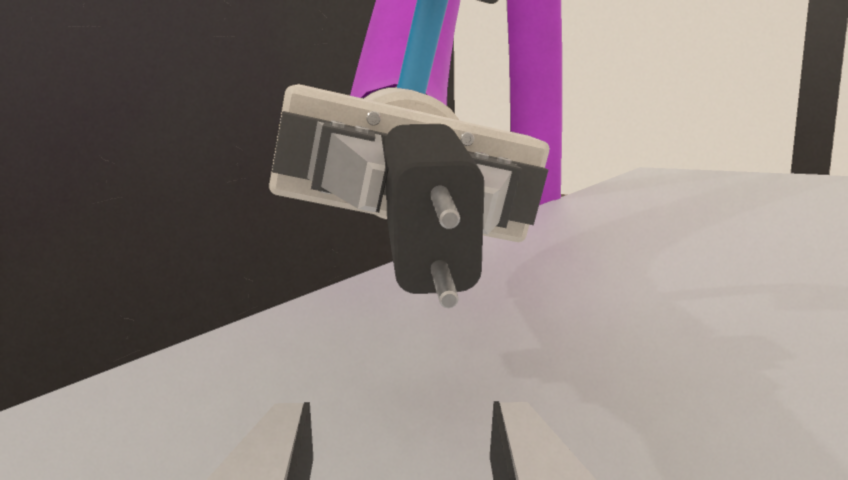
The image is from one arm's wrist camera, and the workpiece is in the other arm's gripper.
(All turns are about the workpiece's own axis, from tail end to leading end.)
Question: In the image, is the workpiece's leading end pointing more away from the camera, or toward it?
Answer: toward

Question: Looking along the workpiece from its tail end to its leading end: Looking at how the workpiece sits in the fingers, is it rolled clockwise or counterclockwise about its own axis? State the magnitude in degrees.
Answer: clockwise, 14°
